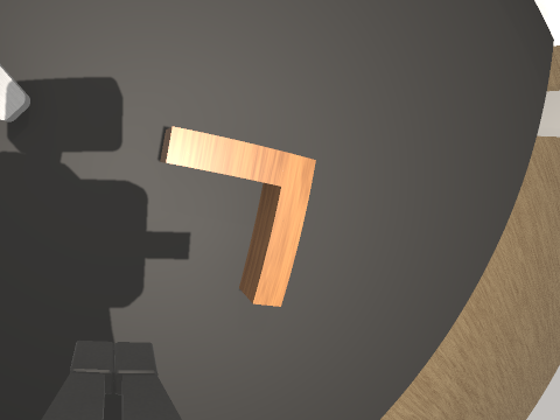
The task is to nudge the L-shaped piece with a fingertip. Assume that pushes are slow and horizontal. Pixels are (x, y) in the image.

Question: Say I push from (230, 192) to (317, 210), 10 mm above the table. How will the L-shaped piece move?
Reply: It slides along with almost no turn.
